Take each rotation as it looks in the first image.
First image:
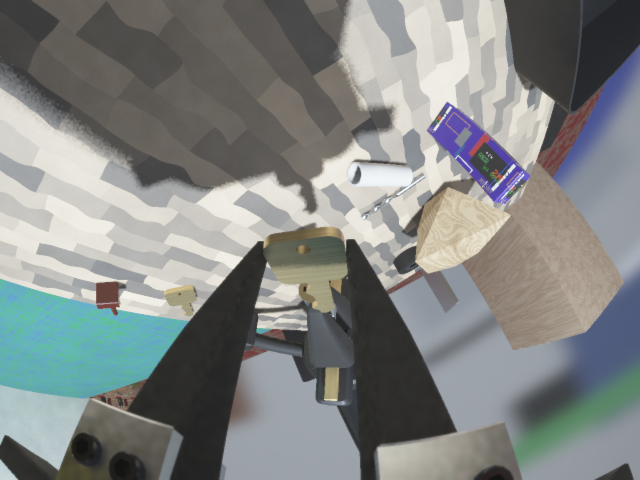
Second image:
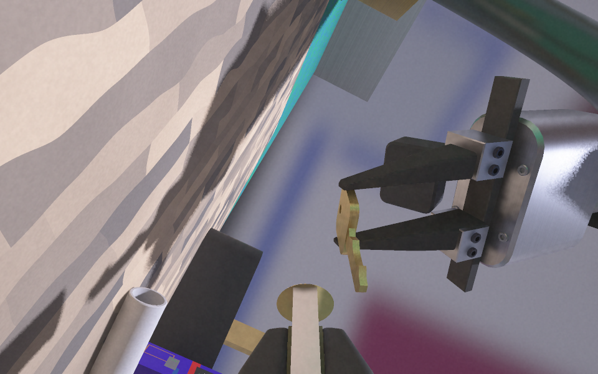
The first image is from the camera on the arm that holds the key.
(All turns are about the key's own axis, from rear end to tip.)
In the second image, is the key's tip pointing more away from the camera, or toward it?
toward
